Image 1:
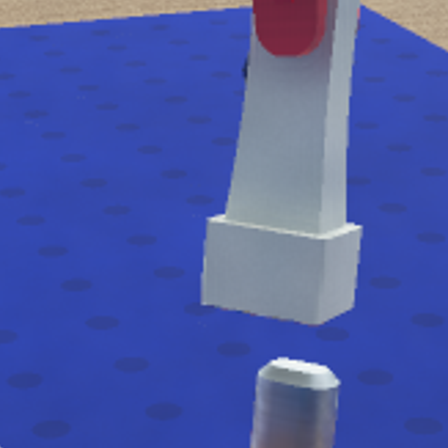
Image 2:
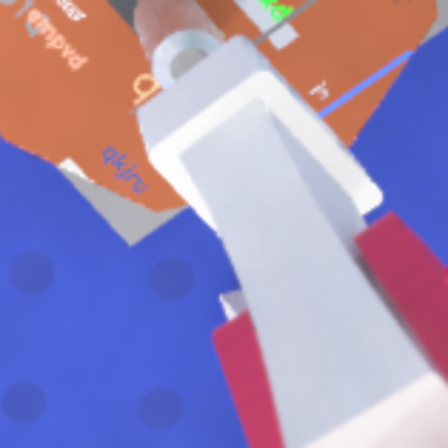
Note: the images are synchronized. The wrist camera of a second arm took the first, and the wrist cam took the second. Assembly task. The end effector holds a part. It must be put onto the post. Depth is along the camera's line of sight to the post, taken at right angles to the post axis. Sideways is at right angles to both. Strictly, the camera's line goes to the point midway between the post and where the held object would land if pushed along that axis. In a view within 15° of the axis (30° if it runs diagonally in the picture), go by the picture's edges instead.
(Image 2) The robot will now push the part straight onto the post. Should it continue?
Not yet. Shift the part 0.0012 m left and 0.0049 m towards the camera. Then push it straight on.
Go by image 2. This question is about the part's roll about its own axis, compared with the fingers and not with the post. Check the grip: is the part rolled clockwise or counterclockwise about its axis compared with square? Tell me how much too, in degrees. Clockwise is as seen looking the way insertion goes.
clockwise, 1 deg
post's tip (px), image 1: [299, 366]
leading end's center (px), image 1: [277, 306]
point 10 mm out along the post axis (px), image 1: [305, 307]
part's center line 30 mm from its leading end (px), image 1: [294, 126]
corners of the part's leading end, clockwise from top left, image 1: [197, 304], [240, 287], [355, 308], [317, 327]
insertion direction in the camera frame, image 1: [-0.08, 0.96, 0.27]
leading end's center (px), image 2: [239, 131]
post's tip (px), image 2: [201, 79]
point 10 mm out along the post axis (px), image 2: [214, 105]
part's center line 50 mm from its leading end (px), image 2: [356, 350]
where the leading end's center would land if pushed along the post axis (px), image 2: [225, 106]
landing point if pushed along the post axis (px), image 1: [272, 360]
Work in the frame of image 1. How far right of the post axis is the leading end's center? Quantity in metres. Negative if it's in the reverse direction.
-0.0047
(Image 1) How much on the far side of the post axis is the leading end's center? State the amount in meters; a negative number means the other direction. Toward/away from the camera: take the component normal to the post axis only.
0.0019
